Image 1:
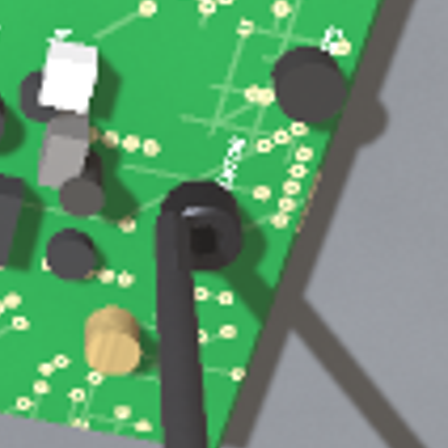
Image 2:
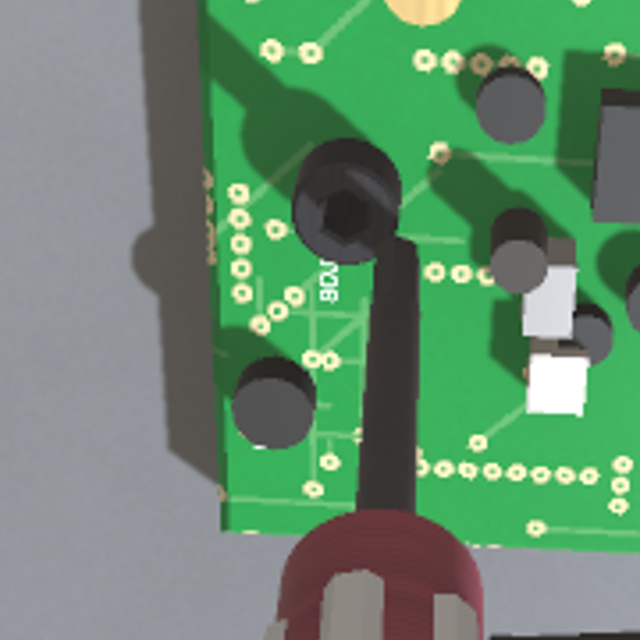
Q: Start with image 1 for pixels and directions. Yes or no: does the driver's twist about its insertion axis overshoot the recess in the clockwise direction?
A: No
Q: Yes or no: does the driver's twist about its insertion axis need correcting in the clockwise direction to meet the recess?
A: Yes
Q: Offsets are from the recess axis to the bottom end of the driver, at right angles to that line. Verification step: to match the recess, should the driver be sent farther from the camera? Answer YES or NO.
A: YES
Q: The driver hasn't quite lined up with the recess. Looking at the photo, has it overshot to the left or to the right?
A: It has overshot to the left.
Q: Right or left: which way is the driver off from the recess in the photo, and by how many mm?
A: Left, 3.1 mm
